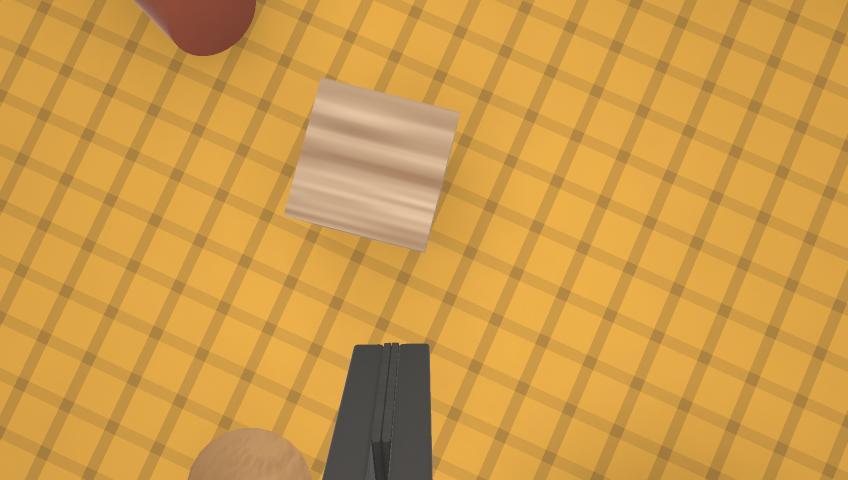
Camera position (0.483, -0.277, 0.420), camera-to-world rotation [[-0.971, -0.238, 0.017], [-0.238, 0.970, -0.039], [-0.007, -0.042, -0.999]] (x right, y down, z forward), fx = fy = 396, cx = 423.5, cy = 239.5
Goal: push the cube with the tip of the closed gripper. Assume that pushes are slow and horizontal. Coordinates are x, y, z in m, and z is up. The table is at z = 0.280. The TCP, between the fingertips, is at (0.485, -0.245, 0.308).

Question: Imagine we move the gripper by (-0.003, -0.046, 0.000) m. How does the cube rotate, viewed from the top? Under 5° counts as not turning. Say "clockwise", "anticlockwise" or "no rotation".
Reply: anticlockwise
